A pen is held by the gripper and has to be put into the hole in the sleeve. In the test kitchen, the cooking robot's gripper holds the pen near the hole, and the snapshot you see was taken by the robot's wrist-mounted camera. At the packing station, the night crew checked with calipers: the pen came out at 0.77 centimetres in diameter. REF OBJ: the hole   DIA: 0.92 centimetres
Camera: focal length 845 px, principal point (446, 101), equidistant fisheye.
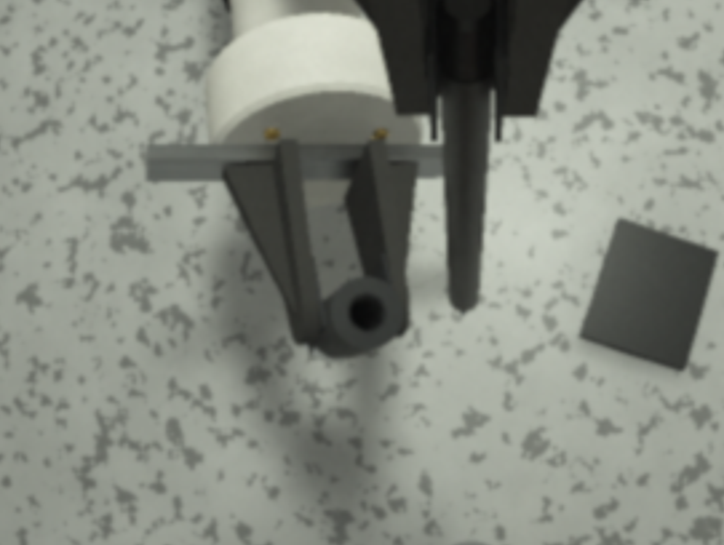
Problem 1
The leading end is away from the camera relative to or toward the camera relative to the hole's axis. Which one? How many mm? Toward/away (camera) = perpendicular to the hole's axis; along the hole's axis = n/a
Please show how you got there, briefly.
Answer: Leading end at (463, 313), hole at (367, 312)
Gap along the axis ≈ 5.5 mm
Pushed straight in, it lands at (456, 316)
Its miss has a component of 79.2 px away from the camera
Scale that way ≈ 3.64 px/mm
Offset = 79.2 / 3.64 = 21.8 mm
Final answer: away, 21.8 mm
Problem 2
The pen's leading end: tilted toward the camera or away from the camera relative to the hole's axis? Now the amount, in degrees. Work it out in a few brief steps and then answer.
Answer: Leading end at (463, 313)
50 mm back along its center line: (464, 242)
If it were straight, that would be at (545, 280)
The difference has a component of 48.9 px toward the camera
At about 4.42 px/mm, that's 48.9 / 4.42 = 11.1 mm
Its rear end leans asin(11.1 / 50) = 13° that way, so its leading end points away from the camera
Final answer: away, 13 degrees
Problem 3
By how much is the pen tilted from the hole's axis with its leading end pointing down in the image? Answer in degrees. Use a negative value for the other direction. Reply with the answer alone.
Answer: +17
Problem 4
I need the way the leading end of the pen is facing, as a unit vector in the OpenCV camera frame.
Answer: [0.01, 0.52, 0.85]
